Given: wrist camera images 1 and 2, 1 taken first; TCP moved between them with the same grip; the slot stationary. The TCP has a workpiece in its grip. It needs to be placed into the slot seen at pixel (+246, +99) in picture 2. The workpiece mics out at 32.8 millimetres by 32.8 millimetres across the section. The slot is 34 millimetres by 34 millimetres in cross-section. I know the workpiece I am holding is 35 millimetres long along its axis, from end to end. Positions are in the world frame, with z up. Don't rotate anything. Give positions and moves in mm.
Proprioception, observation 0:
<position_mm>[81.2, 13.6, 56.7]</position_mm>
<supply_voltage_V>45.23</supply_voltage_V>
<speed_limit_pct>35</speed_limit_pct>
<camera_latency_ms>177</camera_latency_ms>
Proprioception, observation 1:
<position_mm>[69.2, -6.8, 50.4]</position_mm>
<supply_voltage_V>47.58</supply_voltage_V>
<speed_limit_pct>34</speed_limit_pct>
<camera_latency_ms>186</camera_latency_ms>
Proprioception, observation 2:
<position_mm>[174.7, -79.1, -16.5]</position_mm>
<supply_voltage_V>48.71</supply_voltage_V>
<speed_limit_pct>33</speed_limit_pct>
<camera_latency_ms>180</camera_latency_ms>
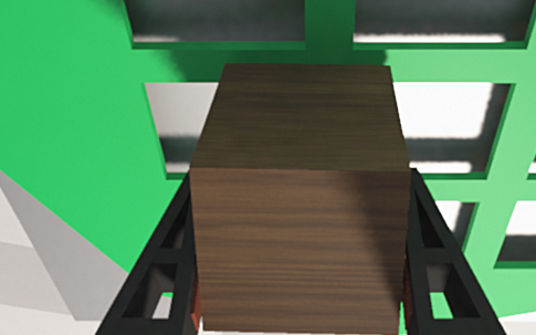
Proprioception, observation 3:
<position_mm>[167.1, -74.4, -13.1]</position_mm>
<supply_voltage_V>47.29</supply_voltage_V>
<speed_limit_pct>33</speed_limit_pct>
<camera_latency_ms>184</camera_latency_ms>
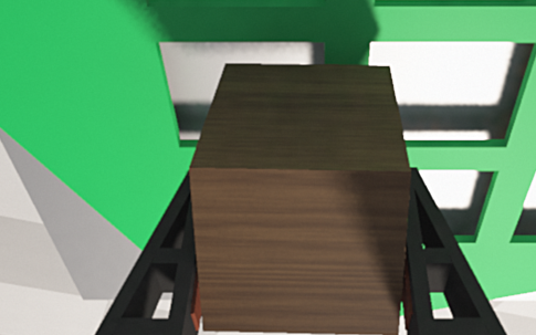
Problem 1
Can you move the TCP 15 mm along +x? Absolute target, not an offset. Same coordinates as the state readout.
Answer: [182.1, -74.4, -13.1]

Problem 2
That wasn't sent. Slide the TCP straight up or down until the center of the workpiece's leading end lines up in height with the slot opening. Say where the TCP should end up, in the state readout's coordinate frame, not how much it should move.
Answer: [167.1, -74.4, -22.4]

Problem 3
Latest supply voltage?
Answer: 47.29 V
